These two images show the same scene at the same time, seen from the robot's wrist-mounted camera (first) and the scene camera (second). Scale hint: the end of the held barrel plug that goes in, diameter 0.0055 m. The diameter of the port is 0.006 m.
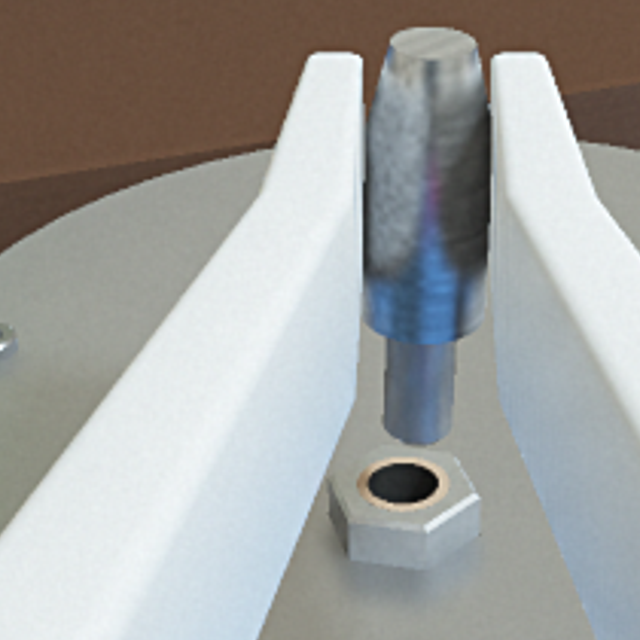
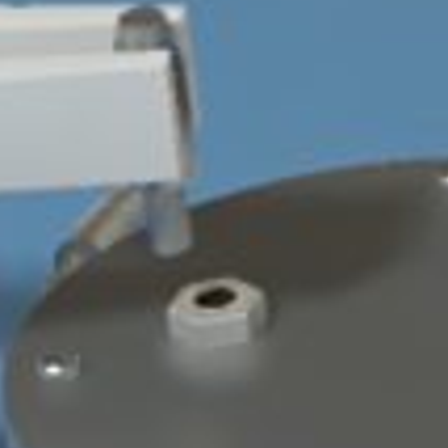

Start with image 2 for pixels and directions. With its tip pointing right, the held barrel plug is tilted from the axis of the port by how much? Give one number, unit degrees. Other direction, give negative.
1
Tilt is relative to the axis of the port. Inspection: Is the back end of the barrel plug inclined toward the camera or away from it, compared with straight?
The back end is inclined 2° toward the camera.
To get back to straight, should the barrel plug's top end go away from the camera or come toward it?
Away
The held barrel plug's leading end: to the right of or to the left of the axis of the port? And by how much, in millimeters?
left, 4.8 mm
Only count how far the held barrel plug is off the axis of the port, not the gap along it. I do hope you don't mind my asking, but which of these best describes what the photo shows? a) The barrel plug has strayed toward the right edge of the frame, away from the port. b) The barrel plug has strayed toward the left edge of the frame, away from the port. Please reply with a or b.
b
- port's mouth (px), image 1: (403,483)
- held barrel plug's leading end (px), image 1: (417,432)
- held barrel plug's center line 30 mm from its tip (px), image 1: (431,85)
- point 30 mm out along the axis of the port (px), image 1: (401,157)
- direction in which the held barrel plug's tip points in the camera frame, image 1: [-0.04, 0.92, 0.38]
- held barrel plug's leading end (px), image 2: (172,249)
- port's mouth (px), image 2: (215,298)
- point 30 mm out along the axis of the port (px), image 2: (190,90)
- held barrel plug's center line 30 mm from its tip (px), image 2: (144,41)
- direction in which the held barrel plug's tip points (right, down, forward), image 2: [0.08, 0.87, 0.48]
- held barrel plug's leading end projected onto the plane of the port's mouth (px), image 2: (179,304)
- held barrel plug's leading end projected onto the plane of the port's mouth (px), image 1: (417,517)
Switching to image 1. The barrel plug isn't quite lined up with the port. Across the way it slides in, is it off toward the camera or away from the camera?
toward
